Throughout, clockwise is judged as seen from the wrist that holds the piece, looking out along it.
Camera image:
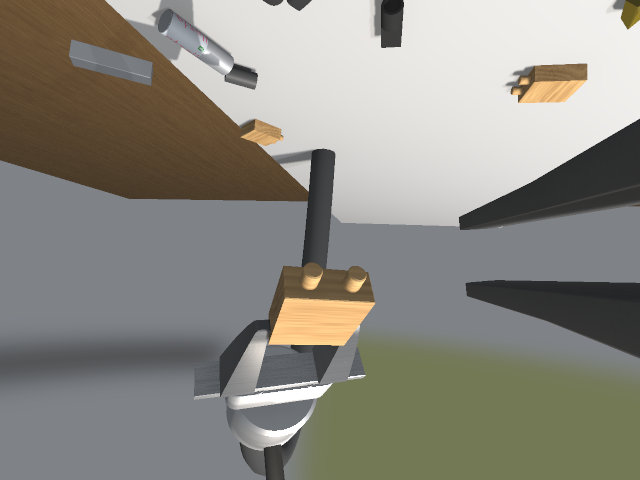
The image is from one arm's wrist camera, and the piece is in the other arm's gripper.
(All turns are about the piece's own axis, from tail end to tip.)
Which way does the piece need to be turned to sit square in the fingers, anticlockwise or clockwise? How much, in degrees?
Clockwise, 6 degrees
